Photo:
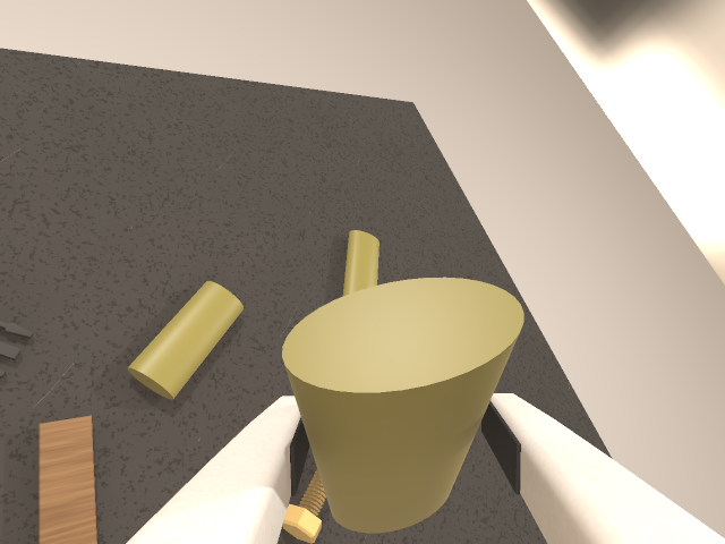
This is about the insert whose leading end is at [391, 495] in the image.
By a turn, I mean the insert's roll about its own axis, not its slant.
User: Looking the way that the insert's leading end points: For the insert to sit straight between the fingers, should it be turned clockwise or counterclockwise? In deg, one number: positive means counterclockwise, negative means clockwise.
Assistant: -13.4
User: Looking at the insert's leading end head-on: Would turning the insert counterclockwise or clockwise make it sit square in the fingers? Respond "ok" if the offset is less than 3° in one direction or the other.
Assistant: Counterclockwise
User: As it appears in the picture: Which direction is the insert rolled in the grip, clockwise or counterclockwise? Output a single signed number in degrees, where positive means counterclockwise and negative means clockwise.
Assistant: 13.4
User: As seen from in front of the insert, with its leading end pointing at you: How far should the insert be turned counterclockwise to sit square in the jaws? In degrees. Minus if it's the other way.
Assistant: 13.4
